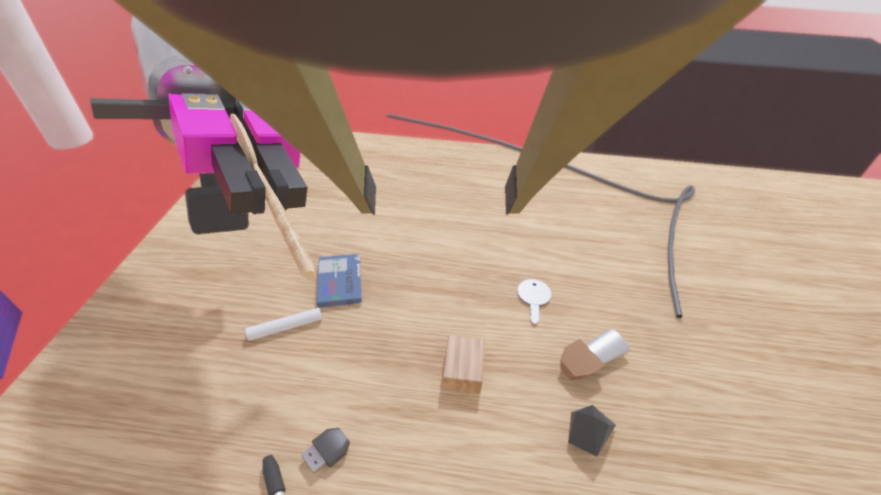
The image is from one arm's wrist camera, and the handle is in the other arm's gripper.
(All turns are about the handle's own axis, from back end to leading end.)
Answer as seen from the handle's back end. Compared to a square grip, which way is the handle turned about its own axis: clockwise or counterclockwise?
clockwise
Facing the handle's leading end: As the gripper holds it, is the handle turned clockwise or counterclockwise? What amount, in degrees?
counterclockwise, 15 deg
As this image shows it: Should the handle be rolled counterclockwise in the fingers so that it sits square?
no
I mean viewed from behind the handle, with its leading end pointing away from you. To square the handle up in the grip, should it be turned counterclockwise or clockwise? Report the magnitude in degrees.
counterclockwise, 15 deg
